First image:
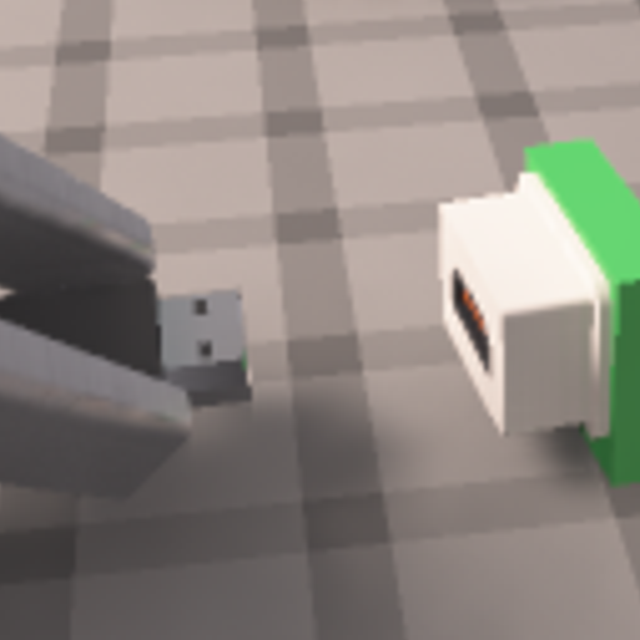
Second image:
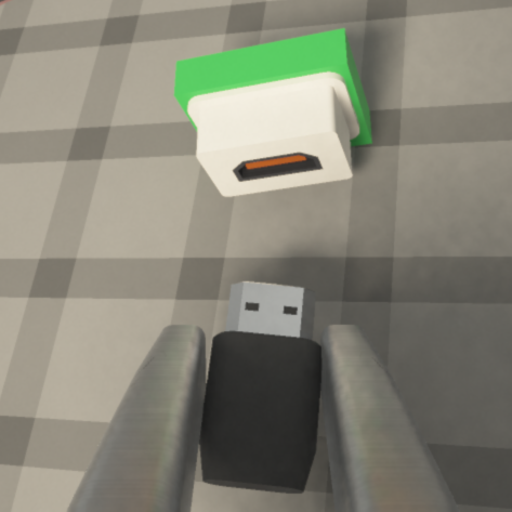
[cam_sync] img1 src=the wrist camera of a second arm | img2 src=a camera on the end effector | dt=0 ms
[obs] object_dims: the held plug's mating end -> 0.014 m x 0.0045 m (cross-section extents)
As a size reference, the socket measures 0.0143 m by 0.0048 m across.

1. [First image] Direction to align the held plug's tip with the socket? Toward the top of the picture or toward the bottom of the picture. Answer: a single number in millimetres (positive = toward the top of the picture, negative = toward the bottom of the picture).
-2

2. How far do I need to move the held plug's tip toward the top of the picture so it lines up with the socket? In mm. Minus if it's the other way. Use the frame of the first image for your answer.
-2

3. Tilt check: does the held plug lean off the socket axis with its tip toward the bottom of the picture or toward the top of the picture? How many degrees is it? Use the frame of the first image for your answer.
down, 2°

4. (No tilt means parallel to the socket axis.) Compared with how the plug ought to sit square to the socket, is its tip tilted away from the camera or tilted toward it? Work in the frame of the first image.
Toward it

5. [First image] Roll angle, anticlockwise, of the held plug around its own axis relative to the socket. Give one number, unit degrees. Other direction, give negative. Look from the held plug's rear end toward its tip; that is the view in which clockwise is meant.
-16

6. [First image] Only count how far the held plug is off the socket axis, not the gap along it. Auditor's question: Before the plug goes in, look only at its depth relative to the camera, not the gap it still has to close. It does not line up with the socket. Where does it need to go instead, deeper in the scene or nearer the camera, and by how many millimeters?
Deeper in the scene, 1 mm

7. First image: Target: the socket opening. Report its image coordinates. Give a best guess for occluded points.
x=470, y=317

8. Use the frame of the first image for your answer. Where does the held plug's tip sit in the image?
x=245, y=337

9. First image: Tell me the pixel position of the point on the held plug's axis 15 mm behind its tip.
x=104, y=355

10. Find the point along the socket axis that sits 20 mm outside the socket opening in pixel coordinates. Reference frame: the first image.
x=294, y=346

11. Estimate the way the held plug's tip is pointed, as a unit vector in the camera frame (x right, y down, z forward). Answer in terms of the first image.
[0.99, -0.13, 0.11]

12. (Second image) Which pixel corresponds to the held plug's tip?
x=273, y=288

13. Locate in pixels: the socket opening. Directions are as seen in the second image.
x=275, y=166

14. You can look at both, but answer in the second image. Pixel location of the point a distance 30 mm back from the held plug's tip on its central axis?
x=253, y=478

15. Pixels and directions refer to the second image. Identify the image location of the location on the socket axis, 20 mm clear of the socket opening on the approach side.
x=276, y=265

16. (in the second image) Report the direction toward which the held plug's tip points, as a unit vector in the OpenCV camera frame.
[0.10, -0.88, 0.46]

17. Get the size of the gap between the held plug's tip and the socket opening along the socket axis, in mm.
25 mm

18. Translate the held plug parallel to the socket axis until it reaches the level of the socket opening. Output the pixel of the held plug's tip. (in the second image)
x=272, y=160

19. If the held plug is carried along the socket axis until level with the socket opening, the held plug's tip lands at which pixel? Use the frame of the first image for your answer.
x=470, y=300

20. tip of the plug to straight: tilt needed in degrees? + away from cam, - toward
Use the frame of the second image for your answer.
+4°

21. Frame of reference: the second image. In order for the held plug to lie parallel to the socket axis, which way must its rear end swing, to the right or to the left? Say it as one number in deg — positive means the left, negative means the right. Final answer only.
-6
